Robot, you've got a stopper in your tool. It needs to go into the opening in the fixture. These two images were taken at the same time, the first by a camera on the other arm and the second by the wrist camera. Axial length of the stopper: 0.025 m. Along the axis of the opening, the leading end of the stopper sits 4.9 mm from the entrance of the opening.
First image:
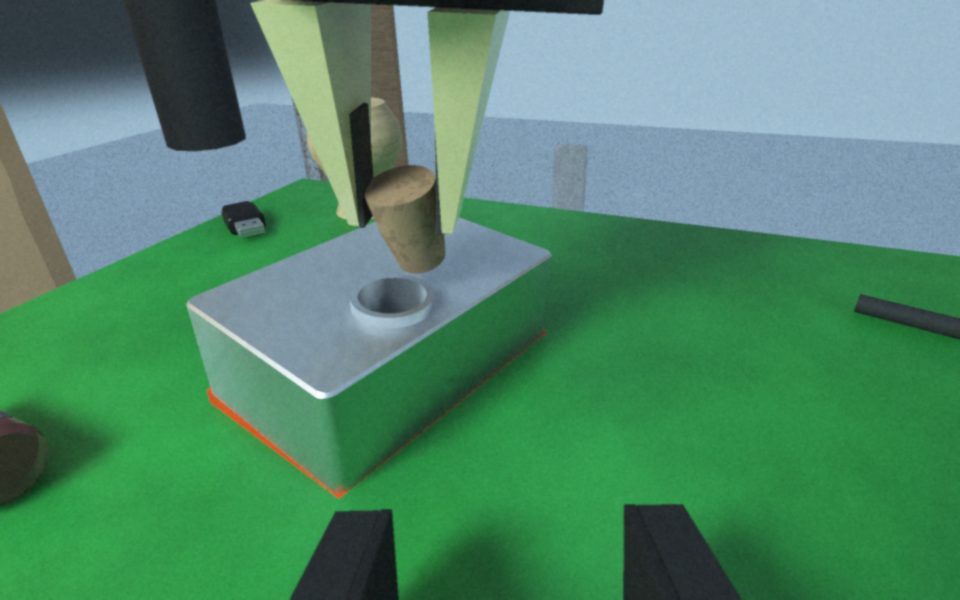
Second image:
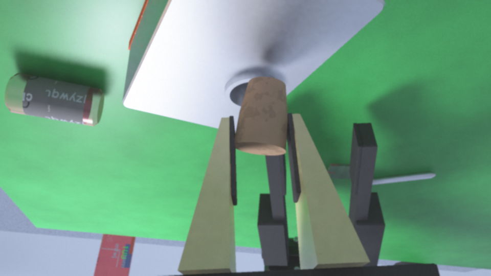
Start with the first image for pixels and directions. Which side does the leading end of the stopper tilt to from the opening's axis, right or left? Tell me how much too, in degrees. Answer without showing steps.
right, 12.8 degrees
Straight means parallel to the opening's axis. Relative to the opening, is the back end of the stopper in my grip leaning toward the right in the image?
No
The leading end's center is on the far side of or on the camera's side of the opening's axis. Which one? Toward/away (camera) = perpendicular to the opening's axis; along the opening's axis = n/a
far side
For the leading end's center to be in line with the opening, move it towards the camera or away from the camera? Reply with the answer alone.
towards
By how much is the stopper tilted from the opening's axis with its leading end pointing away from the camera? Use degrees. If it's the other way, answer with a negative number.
10.2
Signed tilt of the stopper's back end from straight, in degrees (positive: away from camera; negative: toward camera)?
-10.2°
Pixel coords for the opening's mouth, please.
[392, 294]
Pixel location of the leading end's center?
[422, 257]
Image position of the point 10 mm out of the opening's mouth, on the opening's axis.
[390, 262]
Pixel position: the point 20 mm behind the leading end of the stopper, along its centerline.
[404, 199]
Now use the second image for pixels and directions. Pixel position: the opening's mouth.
[252, 95]
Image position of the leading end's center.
[267, 84]
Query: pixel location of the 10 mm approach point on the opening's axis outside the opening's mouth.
[253, 116]
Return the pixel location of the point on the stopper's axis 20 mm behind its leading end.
[260, 136]
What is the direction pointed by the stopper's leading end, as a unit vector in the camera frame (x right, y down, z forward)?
[0.12, -0.96, 0.25]
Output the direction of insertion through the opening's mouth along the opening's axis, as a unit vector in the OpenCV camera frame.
[-0.04, -0.88, 0.47]
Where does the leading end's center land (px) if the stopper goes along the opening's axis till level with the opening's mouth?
[266, 74]
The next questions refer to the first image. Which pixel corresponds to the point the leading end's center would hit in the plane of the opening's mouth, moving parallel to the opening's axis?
[422, 272]
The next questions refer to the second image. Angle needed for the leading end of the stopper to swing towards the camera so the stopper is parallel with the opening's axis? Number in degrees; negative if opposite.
-12.7
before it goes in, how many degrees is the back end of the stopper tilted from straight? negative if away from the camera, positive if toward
-12.7°
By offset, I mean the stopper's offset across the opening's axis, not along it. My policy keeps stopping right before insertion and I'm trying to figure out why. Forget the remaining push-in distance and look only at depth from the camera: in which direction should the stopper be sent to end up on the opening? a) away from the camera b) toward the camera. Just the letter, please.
a
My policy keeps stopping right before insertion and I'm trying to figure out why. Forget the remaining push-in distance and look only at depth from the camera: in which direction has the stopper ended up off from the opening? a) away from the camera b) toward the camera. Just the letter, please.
b
